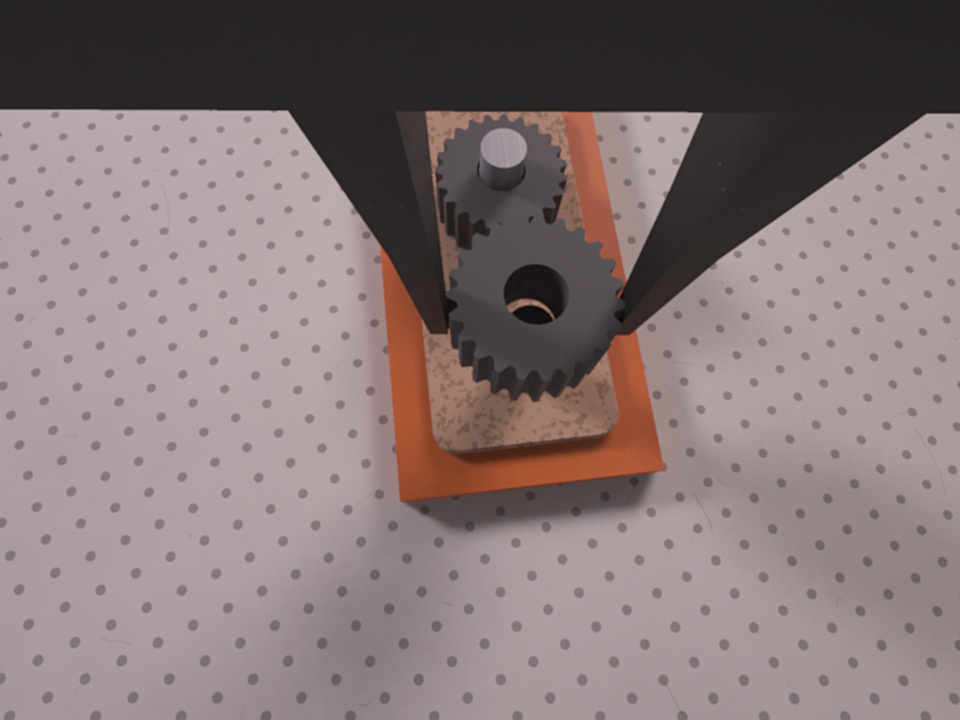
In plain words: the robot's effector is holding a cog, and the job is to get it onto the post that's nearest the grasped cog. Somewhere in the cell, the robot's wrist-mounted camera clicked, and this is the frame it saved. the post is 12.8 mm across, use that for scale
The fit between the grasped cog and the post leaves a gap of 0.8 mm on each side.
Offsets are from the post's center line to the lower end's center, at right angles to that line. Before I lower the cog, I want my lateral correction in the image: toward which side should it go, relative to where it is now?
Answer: The right.
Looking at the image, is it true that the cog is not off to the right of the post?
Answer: Yes
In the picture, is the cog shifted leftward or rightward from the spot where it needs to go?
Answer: It's shifted leftward.
